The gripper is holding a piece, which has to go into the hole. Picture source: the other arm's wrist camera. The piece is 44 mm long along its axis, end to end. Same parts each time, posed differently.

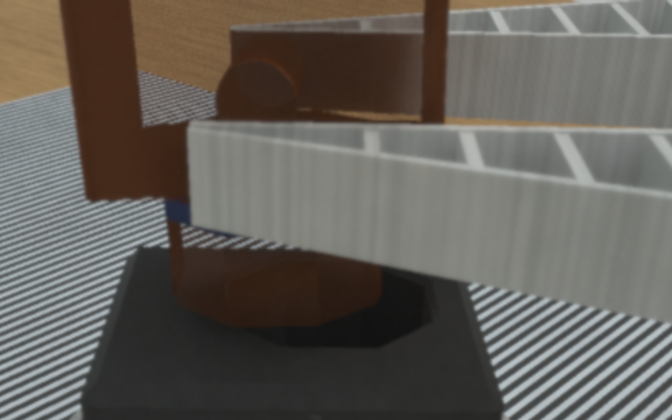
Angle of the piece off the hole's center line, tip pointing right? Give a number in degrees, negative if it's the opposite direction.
3

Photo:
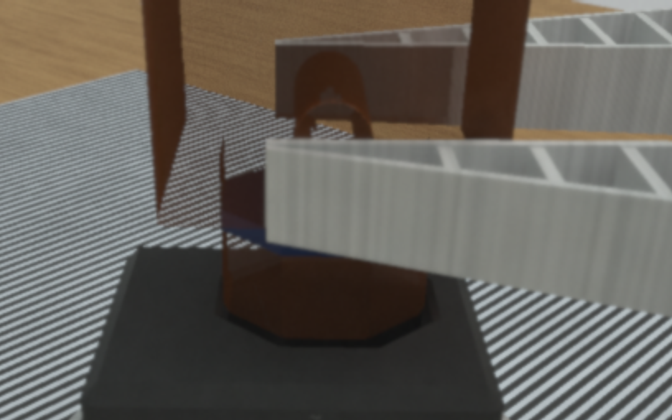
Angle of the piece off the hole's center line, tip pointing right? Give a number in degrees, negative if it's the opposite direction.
0

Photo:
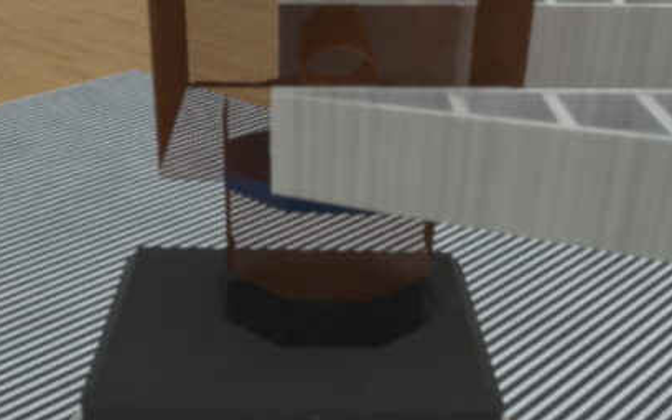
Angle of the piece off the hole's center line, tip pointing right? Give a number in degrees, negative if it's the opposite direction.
0

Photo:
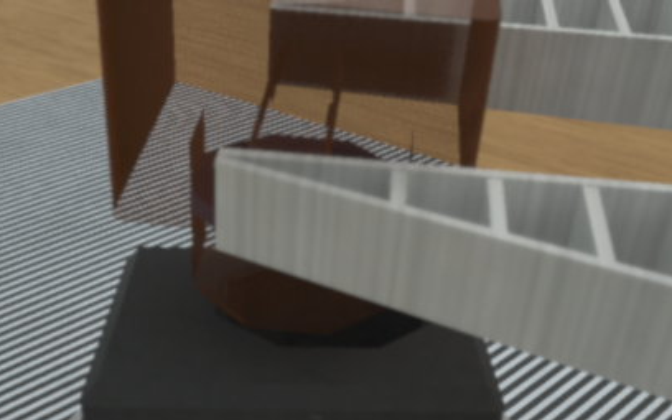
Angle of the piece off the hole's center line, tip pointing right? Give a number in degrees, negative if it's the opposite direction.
-2

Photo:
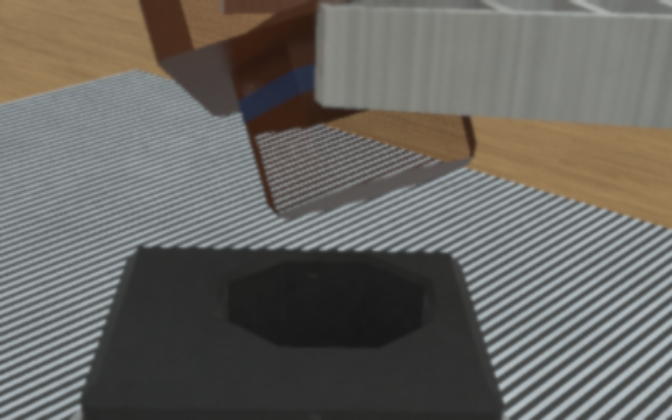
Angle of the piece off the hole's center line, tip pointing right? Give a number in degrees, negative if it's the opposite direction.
18
